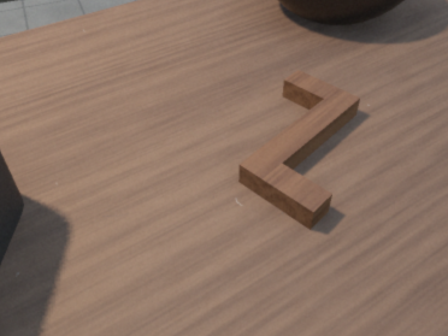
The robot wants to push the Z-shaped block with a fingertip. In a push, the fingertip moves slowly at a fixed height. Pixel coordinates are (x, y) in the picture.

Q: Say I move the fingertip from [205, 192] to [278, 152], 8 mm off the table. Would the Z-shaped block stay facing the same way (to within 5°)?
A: Yes.
